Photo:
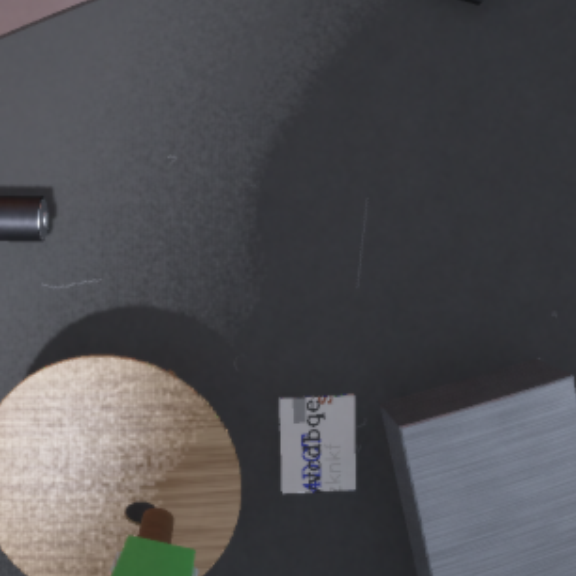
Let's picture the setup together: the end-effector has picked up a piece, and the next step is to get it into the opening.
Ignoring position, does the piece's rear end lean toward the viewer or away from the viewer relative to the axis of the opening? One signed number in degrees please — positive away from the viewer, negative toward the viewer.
-2.4
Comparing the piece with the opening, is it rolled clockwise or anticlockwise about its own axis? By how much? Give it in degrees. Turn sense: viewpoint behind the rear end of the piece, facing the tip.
clockwise, 15.4 degrees
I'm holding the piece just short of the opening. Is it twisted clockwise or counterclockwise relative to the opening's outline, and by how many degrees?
Clockwise, 15.4 degrees.
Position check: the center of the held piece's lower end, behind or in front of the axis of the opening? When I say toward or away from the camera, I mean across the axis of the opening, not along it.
in front
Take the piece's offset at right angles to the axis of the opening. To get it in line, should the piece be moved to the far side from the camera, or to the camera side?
To the far side from the camera, 4.5 mm.
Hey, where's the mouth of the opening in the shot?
[141, 513]
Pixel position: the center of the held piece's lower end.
[158, 518]
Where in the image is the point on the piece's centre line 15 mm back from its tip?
[154, 536]
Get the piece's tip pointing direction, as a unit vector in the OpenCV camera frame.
[-0.04, 0.07, 1.00]
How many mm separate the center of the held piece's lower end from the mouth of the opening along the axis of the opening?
12.3 mm
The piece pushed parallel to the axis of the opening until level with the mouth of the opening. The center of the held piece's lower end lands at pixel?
[162, 504]
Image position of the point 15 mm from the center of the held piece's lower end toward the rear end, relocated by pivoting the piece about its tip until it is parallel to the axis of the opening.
[153, 538]
